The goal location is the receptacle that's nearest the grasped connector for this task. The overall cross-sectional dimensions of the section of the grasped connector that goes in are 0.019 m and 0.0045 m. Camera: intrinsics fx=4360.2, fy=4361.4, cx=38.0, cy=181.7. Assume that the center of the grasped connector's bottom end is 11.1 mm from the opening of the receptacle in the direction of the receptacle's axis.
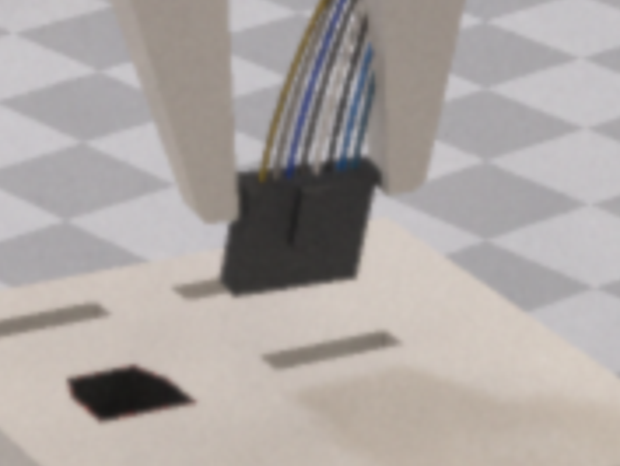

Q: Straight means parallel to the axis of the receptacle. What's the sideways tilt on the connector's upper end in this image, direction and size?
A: Right, 7°
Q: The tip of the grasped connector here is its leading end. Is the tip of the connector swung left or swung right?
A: It's swung left.
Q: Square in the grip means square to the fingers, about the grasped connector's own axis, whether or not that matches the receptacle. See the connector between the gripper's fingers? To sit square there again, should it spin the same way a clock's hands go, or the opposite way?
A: It should spin the same way as a clock's hands, by 12°.
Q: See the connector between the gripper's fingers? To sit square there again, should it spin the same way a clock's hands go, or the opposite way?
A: It should spin the same way as a clock's hands, by 12°.
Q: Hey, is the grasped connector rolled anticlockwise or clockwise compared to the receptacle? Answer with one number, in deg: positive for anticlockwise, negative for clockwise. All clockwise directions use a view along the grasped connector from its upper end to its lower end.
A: 1
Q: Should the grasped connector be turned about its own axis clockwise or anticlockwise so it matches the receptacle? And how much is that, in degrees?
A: Clockwise, 1 degree
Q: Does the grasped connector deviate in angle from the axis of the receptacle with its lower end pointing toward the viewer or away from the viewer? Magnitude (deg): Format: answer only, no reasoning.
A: Away, 6 degrees
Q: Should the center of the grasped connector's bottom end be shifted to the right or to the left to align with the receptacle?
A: Right
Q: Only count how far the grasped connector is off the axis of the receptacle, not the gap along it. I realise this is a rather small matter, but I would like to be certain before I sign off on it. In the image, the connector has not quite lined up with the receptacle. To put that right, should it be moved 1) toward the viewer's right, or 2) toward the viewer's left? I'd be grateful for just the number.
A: 1
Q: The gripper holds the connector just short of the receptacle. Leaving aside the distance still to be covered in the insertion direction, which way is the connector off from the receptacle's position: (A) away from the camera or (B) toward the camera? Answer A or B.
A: B
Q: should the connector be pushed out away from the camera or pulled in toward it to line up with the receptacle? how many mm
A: pushed out away from the camera, 3.2 mm
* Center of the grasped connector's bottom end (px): (287, 281)
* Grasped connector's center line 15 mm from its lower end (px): (306, 181)
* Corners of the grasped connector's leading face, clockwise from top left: (216, 281), (341, 263), (358, 280), (233, 299)
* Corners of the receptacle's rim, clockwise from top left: (257, 355), (385, 329), (404, 344), (276, 370)
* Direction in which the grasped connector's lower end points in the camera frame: [-0.13, 0.86, 0.48]
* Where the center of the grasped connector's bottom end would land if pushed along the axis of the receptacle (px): (285, 358)
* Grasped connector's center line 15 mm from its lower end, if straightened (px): (291, 175)
